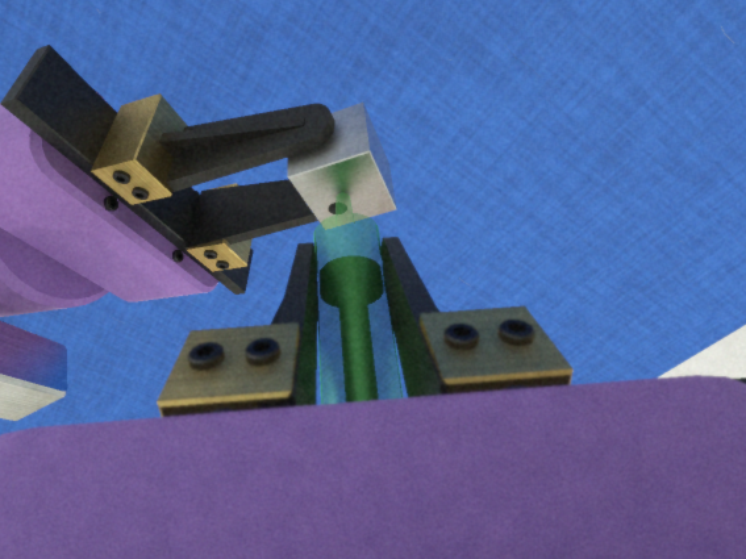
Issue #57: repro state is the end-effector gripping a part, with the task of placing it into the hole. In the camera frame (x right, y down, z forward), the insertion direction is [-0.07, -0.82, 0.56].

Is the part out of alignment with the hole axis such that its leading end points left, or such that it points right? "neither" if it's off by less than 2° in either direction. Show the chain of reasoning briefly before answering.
Leading end at (343, 197)
50 mm back along its center line: (357, 351)
If it were straight, that would be at (355, 352)
The difference has a component of 2.0 px right
At about 4.13 px/mm, that's 2.0 / 4.13 = 0.5 mm
Its rear end leans asin(0.5 / 50) = 1° that way, so its leading end points left
So: neither
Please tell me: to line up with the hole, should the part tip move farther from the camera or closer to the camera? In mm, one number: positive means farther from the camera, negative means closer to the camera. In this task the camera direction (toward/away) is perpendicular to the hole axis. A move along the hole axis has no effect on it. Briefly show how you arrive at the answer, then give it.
Leading end at (343, 197), hole at (337, 208)
Gap along the axis ≈ 0.5 mm
Pushed straight in, it lands at (342, 196)
Its miss has a component of 11.7 px closer to the camera
Scale that way ≈ 2.12 px/mm
Offset = 11.7 / 2.12 = 5.5 mm
So: 5.5
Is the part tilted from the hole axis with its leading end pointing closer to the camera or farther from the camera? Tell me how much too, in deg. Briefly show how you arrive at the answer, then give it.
Leading end at (343, 197)
50 mm back along its center line: (357, 351)
If it were straight, that would be at (355, 352)
The difference has a component of 1.3 px closer to the camera
At about 1.61 px/mm, that's 1.3 / 1.61 = 0.8 mm
Its rear end leans asin(0.8 / 50) = 1° that way, so its leading end points farther from the camera
So: 1° farther
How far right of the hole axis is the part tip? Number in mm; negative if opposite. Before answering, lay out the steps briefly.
Leading end at (343, 197), hole at (337, 208)
Gap along the axis ≈ 0.5 mm
Pushed straight in, it lands at (342, 196)
Its miss has a component of 6.1 px right
Scale that way ≈ 3.23 px/mm
Offset = 6.1 / 3.23 = 1.9 mm
So: 1.9
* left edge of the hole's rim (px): (328, 209)
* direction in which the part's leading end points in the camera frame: [-0.08, -0.81, 0.58]
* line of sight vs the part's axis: 48°
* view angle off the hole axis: 50°
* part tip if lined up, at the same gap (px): (337, 209)
